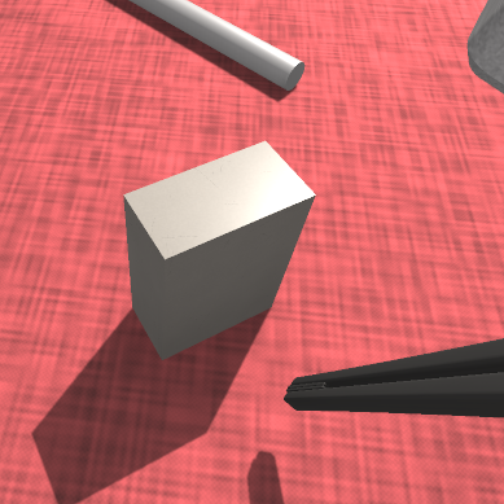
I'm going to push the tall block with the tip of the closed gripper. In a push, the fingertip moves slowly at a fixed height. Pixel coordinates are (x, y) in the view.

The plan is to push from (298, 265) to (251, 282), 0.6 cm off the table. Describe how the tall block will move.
It slides along with almost no turn.

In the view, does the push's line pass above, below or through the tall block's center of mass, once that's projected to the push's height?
Through it

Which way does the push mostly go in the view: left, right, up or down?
left
